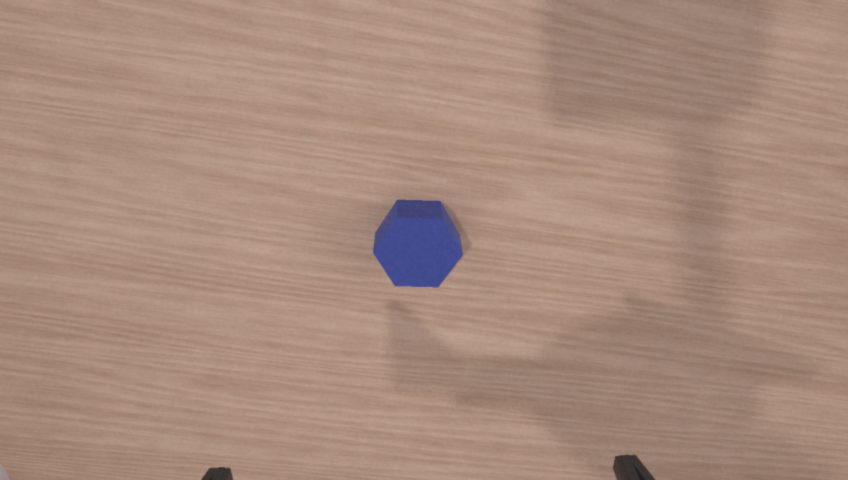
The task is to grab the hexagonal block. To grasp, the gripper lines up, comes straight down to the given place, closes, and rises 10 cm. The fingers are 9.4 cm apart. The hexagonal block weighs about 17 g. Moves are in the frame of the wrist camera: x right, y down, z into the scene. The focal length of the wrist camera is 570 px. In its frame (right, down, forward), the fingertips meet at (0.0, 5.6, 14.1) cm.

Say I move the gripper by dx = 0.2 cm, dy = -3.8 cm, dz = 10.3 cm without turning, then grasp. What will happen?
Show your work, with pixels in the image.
Open fingertips: (319, 285) and (538, 279)
Their height above the table: 2.7 cm
Way in: clear.
Between the pads: nothing. They close 0.9 cm short of it.
Answer: The fingers miss it, and close on air.

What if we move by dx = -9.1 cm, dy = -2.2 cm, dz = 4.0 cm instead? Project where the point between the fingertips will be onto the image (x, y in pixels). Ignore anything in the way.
(136, 346)

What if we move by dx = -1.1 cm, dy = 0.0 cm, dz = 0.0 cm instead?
(380, 467)

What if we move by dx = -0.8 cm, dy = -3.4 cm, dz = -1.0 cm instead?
(389, 336)
